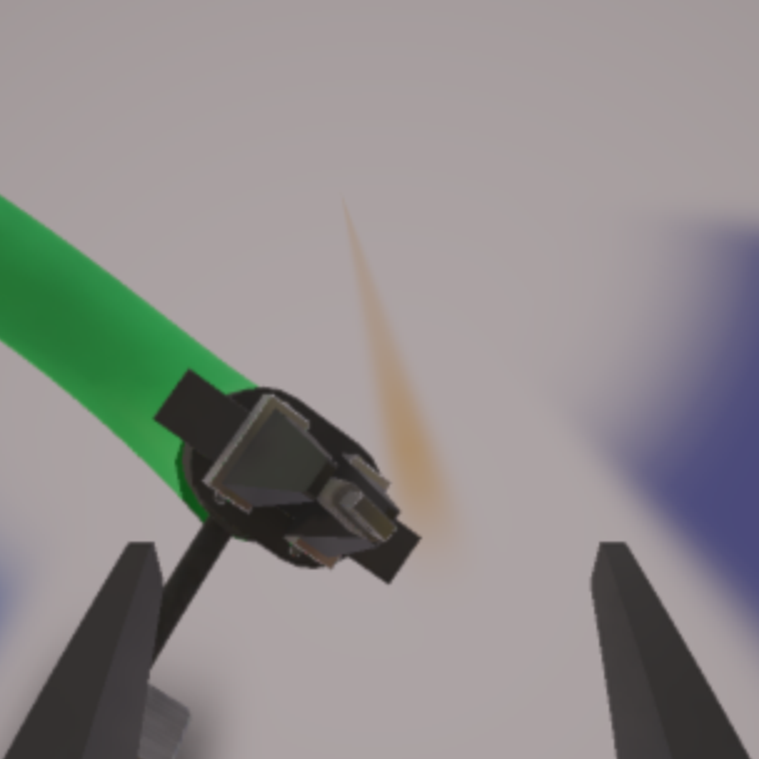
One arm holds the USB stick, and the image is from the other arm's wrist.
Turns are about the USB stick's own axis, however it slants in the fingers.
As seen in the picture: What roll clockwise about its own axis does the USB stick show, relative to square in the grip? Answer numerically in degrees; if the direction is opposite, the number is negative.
8.4
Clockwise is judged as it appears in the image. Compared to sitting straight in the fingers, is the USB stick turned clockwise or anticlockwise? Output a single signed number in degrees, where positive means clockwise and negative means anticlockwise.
8.4
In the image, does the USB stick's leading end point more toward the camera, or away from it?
toward
